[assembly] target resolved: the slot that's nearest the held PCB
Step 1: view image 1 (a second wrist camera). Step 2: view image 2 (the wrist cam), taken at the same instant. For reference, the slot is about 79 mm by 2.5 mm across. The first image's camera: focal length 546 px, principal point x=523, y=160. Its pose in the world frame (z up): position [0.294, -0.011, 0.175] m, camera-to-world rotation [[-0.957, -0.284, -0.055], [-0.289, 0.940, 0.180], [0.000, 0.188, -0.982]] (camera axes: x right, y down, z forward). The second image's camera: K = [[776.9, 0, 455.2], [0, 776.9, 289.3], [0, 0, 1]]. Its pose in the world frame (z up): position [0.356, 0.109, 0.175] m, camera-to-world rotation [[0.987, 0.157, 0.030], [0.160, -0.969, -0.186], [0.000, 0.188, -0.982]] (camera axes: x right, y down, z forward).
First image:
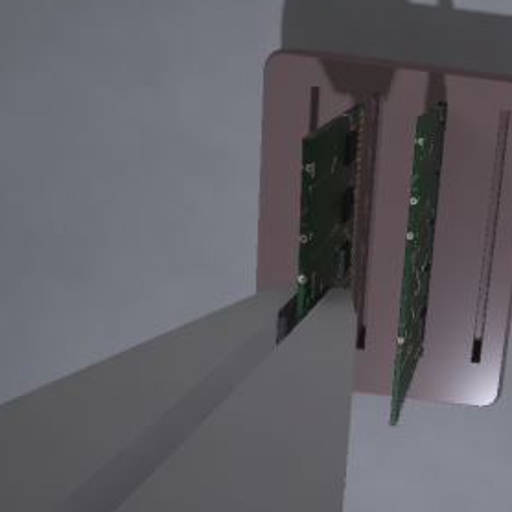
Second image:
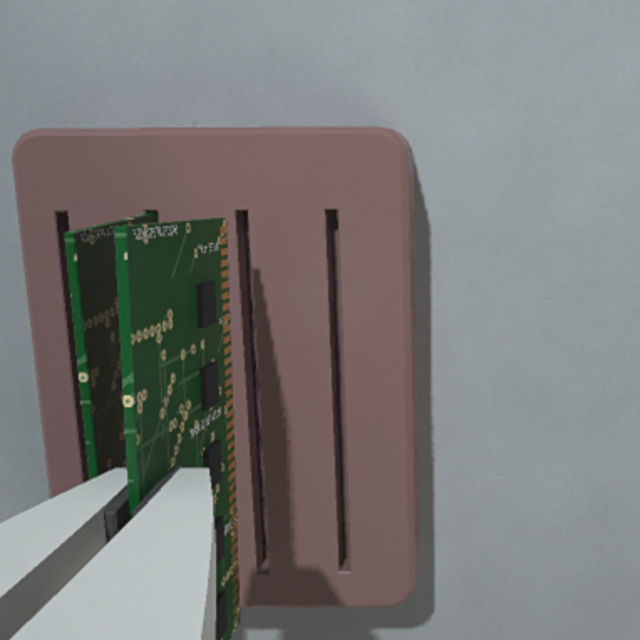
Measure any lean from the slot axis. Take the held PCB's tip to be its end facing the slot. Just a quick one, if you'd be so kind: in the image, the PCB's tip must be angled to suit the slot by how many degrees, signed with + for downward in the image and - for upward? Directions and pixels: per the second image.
-4°
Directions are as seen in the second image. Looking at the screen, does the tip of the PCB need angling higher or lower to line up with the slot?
Higher
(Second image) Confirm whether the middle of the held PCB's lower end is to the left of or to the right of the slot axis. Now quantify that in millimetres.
0.0 mm
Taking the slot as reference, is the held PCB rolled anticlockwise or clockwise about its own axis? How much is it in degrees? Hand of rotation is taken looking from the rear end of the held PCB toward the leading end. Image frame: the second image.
0°
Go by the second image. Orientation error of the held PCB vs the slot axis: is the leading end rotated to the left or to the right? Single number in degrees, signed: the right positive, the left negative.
+3
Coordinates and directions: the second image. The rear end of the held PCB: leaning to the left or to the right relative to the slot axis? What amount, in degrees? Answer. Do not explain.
Left, 3°
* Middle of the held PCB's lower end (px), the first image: x=352, y=247
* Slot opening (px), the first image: x=369, y=227
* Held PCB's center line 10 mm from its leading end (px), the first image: x=342, y=264
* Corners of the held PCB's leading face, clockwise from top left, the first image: x=357, y=110, x=364, y=111, x=348, y=368, x=342, y=367
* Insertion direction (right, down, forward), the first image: [0.00, -0.19, 0.98]
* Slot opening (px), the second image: x=252, y=399
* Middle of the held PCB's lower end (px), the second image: x=230, y=425
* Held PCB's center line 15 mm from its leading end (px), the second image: x=200, y=451
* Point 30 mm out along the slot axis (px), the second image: x=207, y=457
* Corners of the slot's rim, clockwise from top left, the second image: x=235, y=215, x=247, y=215, x=267, y=568, x=256, y=569
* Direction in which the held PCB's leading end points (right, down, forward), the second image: [0.05, -0.12, 0.99]
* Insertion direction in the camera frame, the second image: [0.00, -0.19, 0.98]
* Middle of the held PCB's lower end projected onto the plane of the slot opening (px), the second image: x=251, y=398
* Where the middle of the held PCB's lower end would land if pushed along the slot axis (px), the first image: x=369, y=228
